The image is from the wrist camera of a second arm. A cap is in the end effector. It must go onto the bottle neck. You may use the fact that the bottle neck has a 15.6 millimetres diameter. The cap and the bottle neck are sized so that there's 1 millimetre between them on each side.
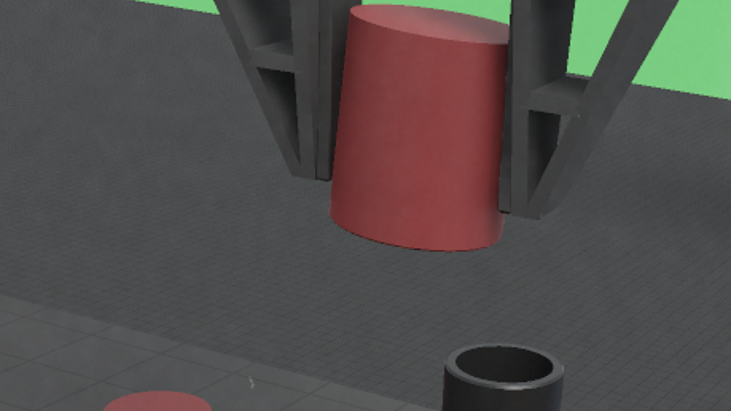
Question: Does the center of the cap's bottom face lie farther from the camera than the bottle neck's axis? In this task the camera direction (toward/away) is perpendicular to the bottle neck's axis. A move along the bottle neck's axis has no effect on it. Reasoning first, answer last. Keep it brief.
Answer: Bottom at (415, 224), bottle neck at (504, 363)
Gap along the axis ≈ 16.7 mm
Pushed straight on, it lands at (410, 346)
Its miss has a component of 12.1 px farther from the camera
Scale that way ≈ 2.79 px/mm
Offset = 12.1 / 2.79 = 4.3 mm
So: Yes
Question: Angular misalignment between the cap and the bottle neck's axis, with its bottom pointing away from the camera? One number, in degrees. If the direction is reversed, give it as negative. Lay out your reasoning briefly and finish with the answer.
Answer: Bottom at (415, 224)
20 mm back along its center line: (435, 68)
If it were straight, that would be at (422, 67)
The difference has a component of 0.2 px farther from the camera
At about 1.57 px/mm, that's 0.2 / 1.57 = 0.1 mm
Its back end leans asin(0.1 / 20) = 0° that way
So: 0
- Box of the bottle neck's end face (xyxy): [444, 342, 563, 387]
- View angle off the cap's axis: 74°
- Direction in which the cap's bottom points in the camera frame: [-0.16, 0.92, 0.37]
